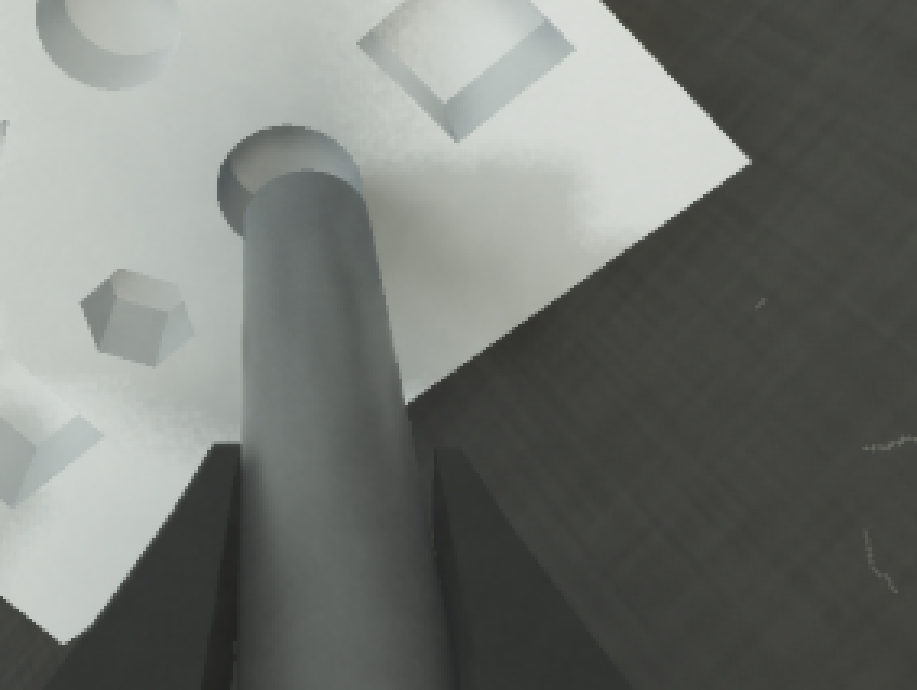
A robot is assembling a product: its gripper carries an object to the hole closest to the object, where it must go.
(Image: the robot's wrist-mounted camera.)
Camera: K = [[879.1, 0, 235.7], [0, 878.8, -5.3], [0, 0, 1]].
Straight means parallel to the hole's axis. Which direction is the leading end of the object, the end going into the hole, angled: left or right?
left
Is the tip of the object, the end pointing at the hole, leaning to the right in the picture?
No
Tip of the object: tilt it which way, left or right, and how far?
4° to the right
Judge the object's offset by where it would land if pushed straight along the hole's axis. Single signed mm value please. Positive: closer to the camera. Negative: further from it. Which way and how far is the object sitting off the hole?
-2
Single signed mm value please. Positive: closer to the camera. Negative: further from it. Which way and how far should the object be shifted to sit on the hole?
2
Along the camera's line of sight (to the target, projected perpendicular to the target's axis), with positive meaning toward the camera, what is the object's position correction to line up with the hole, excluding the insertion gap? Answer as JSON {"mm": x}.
{"mm": 2}
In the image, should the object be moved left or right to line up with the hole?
Left
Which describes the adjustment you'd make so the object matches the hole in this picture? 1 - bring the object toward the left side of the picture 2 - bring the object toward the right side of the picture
1
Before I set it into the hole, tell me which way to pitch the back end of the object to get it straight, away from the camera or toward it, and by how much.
Toward the camera by 5°
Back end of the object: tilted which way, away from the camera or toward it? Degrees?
Away from the camera, 5°
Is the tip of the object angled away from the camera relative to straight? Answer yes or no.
no
